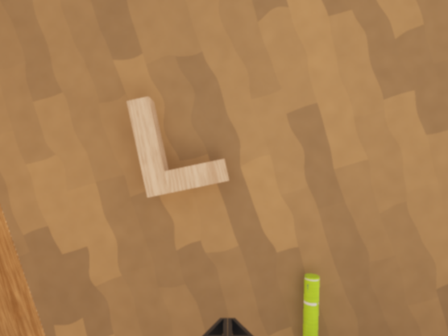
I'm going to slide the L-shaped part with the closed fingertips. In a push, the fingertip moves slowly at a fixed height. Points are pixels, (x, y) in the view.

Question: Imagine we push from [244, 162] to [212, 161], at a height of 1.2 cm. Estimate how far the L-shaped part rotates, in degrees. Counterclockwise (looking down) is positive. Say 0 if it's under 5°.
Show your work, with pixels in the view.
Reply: In the view, it goes mostly left.
The center of mass is at [168, 158].
The push's line passes through the center of mass.
Pushing left, through the center of mass, slides it with almost no turn.
Answer: 0
